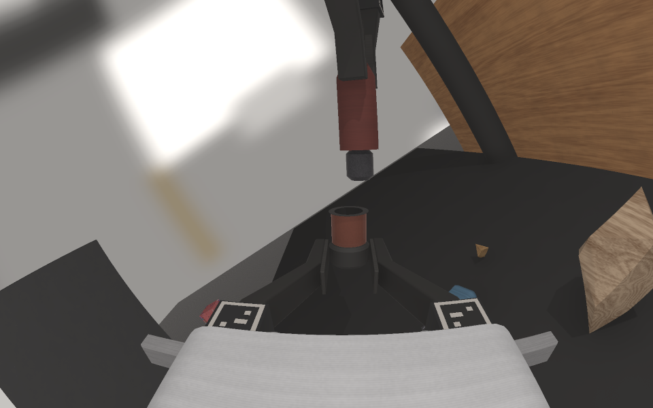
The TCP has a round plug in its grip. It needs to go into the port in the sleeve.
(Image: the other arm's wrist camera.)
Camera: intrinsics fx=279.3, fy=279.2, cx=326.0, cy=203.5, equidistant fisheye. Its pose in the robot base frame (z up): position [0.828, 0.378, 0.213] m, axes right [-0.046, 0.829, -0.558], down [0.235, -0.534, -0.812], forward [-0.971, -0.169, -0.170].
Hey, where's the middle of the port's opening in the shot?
[348, 210]
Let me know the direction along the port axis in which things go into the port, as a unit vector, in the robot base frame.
[0.00, -0.53, -0.85]
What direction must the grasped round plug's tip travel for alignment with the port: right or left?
left
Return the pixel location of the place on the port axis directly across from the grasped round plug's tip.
[347, 181]
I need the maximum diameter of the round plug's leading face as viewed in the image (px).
19
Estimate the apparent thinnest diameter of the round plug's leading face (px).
3
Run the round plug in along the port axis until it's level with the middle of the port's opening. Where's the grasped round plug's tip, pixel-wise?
[360, 208]
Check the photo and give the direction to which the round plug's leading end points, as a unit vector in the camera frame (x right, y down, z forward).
[0.05, 0.97, 0.22]
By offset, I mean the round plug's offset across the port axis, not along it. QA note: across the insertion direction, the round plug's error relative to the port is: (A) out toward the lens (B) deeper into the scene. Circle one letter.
B
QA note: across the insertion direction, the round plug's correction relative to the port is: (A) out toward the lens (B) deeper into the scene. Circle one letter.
A
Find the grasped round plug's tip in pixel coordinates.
[360, 179]
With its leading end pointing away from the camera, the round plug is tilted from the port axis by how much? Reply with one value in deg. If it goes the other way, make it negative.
-1
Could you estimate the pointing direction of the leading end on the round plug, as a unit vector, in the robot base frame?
[0.02, -0.52, -0.86]
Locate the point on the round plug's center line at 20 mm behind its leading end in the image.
[358, 136]
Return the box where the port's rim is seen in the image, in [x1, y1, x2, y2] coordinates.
[334, 207, 362, 214]
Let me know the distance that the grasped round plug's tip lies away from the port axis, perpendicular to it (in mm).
7
